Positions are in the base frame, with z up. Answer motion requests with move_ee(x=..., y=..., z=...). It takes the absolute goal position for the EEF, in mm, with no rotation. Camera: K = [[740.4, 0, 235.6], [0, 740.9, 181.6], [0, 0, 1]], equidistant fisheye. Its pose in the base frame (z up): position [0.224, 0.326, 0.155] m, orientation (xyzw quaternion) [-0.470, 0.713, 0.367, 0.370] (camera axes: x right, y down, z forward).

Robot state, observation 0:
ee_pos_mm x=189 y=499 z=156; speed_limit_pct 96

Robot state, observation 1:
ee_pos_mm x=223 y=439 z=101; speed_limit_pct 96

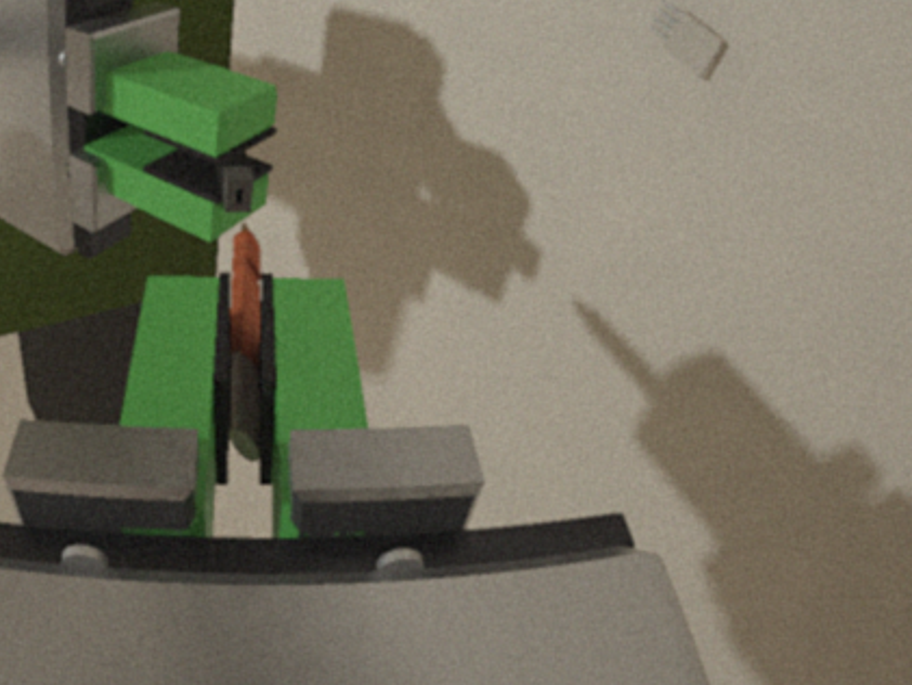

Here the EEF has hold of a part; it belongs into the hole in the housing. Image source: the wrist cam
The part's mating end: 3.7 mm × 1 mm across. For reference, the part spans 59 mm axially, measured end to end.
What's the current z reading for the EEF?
101
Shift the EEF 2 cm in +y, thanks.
move_ee(x=223, y=459, z=101)
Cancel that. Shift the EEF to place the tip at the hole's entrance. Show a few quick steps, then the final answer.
Now at x=223 y=439 z=101
Move by x=9 y=10 z=-6
x: 223 + 9 = 232
y: 439 + 10 = 449
z: 101 - 6 = 95
Answer: move_ee(x=232, y=449, z=95)
